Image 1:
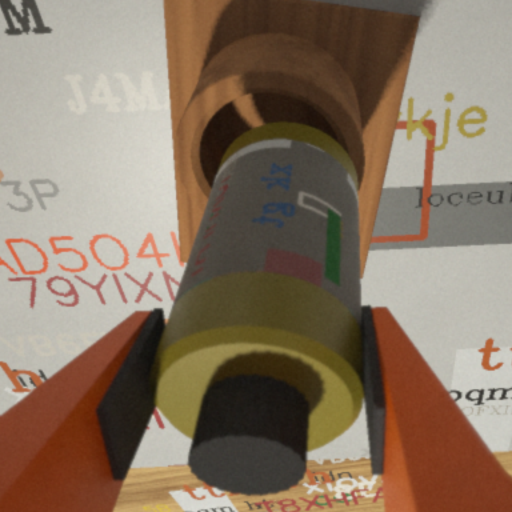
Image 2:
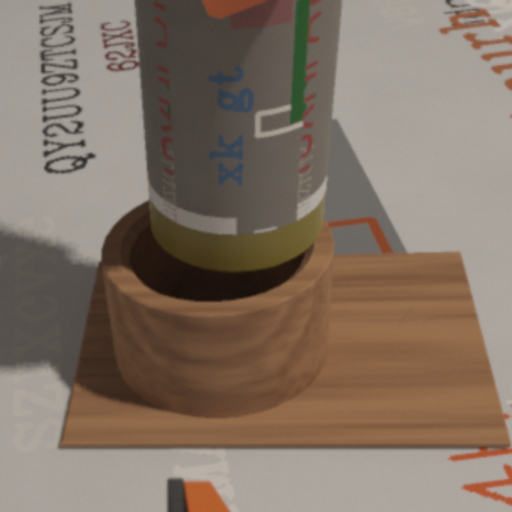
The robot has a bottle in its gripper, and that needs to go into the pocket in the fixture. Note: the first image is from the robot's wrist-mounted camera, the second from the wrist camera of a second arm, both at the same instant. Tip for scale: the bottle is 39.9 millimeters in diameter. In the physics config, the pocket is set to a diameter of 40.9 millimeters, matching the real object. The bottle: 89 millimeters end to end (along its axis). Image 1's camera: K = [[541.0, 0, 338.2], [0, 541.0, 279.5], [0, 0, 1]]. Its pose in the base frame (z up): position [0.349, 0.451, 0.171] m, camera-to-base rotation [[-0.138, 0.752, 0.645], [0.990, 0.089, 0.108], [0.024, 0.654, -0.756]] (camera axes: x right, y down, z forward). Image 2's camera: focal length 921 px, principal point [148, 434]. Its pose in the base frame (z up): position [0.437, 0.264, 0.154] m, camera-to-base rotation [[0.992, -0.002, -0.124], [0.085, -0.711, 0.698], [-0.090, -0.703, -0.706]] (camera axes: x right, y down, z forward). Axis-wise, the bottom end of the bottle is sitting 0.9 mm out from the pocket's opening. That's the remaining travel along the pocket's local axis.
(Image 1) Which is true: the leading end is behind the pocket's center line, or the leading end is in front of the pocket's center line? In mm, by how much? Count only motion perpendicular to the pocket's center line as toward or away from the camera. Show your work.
Image 1: leading end at [289, 183], pocket at [270, 165]
Image 2: leading end at [236, 225], pocket at [216, 243]
Let g be the gap along the axis, d the offset away from image 1's camera, and s the offset to the right in image 1
s ≈ 5.7 mm
In image 1 it looks 4.1 mm out along the axis: 0.49 g + 0.87 d - 0.03 s = 4.1
In image 2 it looks 3.7 mm out along the axis: 0.83 g - 0.05 d + 0.55 s = 3.7
Solving: g = 0.9 mm, d = 4.4 mm
=> behind, 4.4 mm

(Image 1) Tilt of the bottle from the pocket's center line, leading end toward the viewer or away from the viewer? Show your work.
Leading end at [289, 183]
50 mm back along its center line: [271, 304]
If it were straight, that would be at [278, 300]
The difference has a component of 4.9 px away from the viewer
At about 3.29 px/mm, that's 4.9 / 3.29 = 1.5 mm
Its tail end leans asin(1.5 / 50) = 2° that way, so its leading end points toward the viewer
=> toward

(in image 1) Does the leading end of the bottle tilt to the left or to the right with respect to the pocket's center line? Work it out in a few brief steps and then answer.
Leading end at [289, 183]
50 mm back along its center line: [271, 304]
If it were straight, that would be at [278, 300]
The difference has a component of 7.0 px to the left
At about 4.56 px/mm, that's 7.0 / 4.56 = 1.5 mm
Its tail end leans asin(1.5 / 50) = 2° that way, so its leading end points to the right
=> right
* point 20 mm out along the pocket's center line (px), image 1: [265, 204]
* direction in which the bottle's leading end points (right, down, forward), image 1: [0.01, -0.67, 0.74]
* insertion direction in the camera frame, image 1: [-0.02, -0.65, 0.76]
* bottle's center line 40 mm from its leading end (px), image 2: [237, 59]
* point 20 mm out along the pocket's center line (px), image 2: [212, 164]
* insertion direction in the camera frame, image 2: [0.09, 0.70, 0.71]
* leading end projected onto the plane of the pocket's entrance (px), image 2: [236, 229]
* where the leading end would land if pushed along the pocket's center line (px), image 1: [289, 181]
